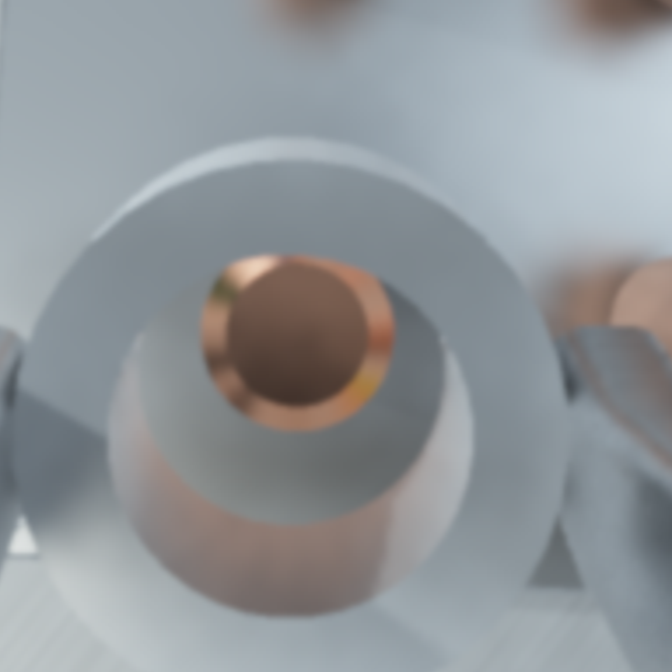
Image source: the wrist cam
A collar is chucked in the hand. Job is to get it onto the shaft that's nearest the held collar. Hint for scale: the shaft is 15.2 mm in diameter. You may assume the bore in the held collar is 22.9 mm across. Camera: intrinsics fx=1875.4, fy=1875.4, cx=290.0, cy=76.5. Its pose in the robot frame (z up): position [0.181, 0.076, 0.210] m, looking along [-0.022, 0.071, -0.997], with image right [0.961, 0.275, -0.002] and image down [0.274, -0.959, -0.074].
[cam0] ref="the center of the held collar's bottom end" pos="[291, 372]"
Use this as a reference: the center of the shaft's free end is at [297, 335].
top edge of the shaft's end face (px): [297, 262]
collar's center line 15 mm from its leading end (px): [290, 414]
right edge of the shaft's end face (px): [369, 335]
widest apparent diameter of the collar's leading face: 469 px
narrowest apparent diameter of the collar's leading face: 463 px
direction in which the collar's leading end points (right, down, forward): [0.00, -0.03, 1.00]
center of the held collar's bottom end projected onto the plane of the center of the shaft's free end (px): [291, 366]
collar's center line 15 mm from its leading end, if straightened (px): [290, 390]
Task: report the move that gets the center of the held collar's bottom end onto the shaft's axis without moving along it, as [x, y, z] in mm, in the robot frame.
[-0.2, 2.4, 0.0]
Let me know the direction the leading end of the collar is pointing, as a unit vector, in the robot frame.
[-0.03, 0.10, -0.99]
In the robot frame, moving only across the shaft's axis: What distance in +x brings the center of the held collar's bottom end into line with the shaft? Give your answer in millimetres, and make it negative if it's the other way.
-0.2
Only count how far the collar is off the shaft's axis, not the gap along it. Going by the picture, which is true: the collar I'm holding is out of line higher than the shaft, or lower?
lower
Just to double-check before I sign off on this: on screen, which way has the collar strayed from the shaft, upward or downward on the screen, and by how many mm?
Downward, 2.4 mm
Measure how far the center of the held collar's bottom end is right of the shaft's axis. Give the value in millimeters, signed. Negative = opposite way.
-0.5
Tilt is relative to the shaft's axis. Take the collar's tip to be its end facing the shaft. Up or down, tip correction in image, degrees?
Down 6°
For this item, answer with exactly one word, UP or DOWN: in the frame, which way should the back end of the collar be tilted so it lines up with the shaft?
UP
